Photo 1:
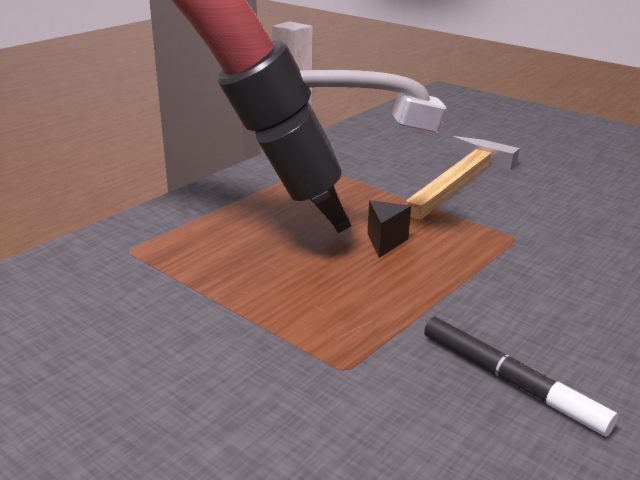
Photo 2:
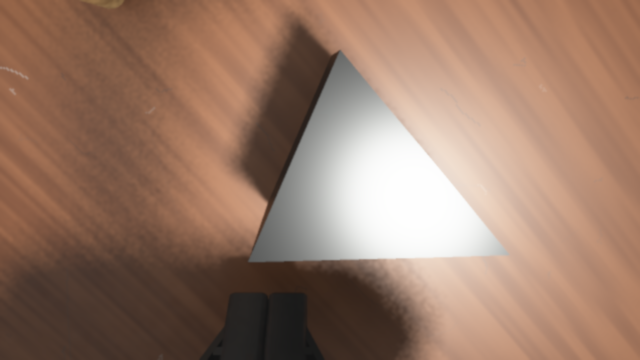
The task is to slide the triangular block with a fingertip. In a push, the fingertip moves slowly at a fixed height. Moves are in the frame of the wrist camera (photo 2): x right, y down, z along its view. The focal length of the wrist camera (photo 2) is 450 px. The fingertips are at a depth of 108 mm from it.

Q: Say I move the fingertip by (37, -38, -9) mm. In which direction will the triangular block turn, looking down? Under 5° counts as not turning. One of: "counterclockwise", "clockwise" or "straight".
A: counterclockwise

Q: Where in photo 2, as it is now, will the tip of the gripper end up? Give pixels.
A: (435, 148)

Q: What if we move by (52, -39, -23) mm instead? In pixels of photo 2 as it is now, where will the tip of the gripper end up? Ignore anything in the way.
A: (535, 135)

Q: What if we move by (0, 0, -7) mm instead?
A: (266, 318)

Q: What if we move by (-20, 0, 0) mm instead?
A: (185, 308)
